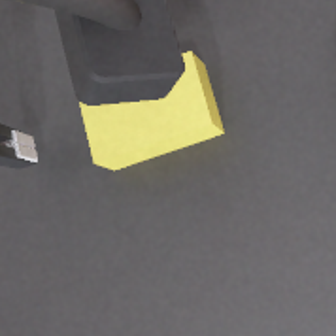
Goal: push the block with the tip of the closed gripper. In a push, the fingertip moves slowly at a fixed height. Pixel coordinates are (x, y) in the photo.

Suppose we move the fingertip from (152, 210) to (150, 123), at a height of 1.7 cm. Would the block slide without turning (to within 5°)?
Yes
